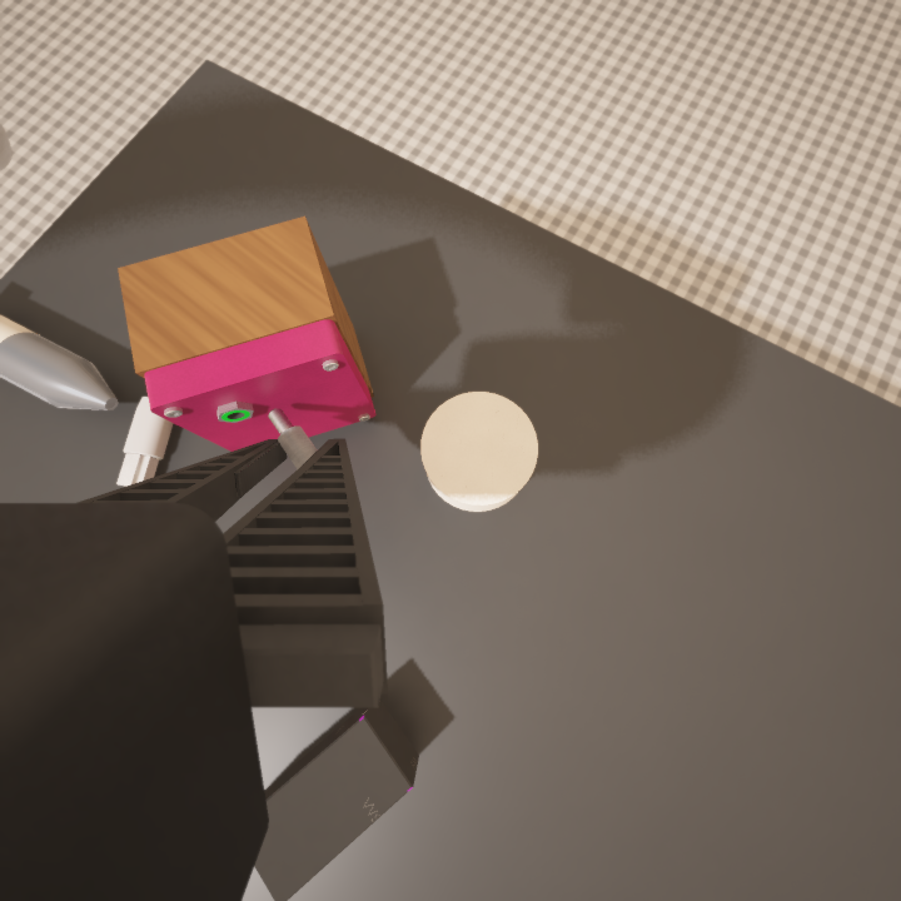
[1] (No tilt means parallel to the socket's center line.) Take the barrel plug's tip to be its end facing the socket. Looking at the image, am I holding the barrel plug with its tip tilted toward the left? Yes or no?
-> Yes
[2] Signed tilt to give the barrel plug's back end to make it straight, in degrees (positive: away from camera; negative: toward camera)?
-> +7°
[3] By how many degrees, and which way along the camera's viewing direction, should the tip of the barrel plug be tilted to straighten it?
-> 7° toward the camera
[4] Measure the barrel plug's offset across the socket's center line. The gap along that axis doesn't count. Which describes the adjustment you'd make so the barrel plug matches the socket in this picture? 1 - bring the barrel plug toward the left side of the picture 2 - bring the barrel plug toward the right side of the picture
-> 1
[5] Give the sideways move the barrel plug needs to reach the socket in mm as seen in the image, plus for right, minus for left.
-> -12.9 mm
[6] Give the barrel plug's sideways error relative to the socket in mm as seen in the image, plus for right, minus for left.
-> +12.9 mm
